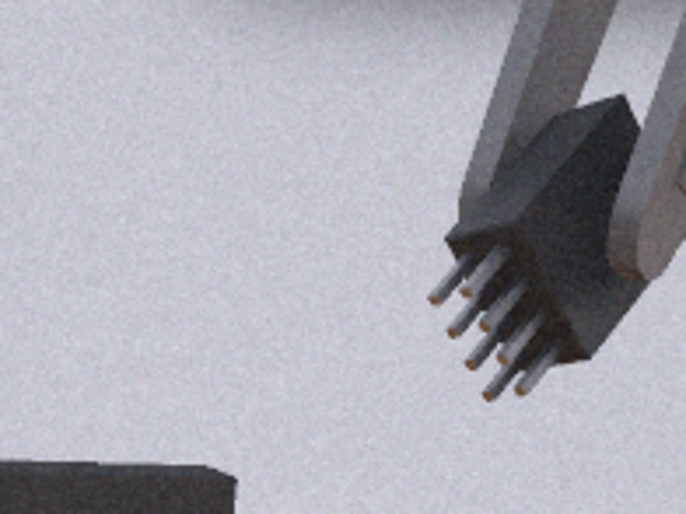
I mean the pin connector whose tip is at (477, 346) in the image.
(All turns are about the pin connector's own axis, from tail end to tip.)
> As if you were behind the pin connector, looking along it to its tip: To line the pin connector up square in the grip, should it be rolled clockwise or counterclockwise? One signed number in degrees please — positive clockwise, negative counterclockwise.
-24
